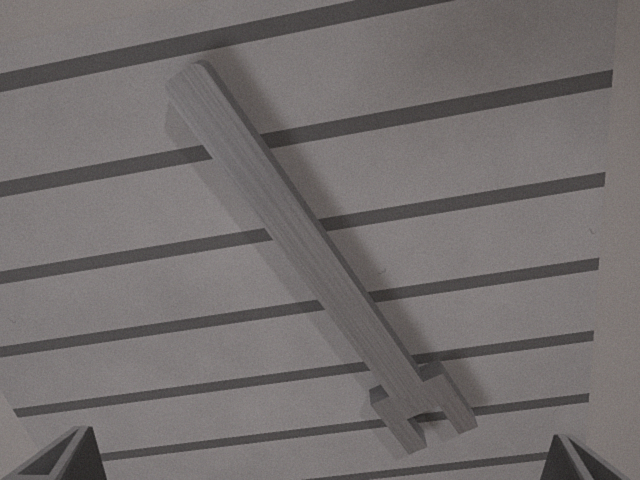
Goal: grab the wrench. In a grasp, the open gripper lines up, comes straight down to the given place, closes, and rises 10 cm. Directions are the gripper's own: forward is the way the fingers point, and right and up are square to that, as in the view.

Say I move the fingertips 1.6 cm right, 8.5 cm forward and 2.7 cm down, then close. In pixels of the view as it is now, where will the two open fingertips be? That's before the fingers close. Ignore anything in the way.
(243, 320) and (488, 324)

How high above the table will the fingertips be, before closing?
0.6 cm

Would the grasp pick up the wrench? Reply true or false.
true

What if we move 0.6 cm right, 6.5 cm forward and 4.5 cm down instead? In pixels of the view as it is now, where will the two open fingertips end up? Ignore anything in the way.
(211, 392) and (468, 396)

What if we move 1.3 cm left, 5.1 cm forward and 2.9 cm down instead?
(140, 386) and (427, 391)
